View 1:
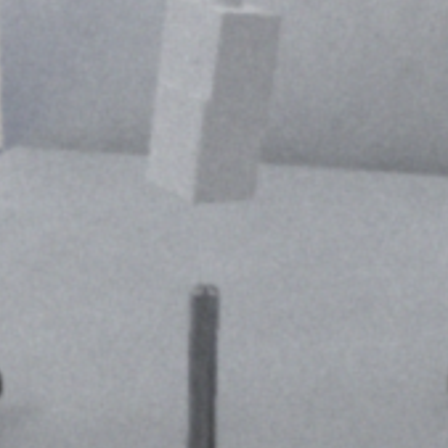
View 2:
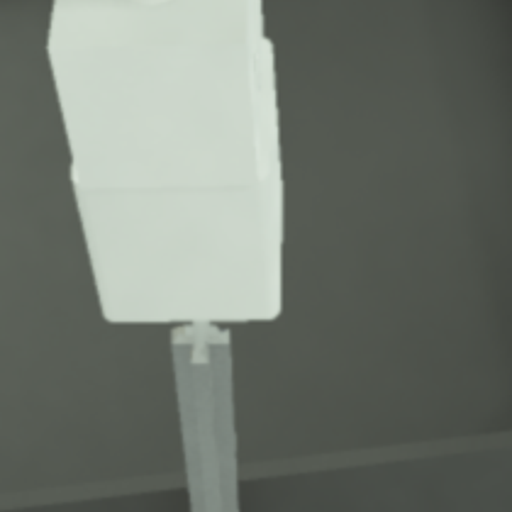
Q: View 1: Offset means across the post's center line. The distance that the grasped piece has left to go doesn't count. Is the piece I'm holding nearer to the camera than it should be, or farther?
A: It's farther than it should be.

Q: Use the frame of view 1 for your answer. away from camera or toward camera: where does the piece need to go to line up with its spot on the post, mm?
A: toward camera, 0.8 mm

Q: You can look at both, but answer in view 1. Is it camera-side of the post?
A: No.

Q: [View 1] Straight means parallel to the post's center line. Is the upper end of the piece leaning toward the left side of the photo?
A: No

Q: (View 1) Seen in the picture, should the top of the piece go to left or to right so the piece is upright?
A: left

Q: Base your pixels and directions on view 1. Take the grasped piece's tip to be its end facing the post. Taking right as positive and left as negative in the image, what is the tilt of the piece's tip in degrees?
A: -7°

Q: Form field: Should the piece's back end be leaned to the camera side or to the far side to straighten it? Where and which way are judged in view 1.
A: The back end should be leaned 4° to the far side.

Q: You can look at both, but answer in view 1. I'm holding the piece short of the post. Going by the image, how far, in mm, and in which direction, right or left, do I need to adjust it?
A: 1.0 mm, right
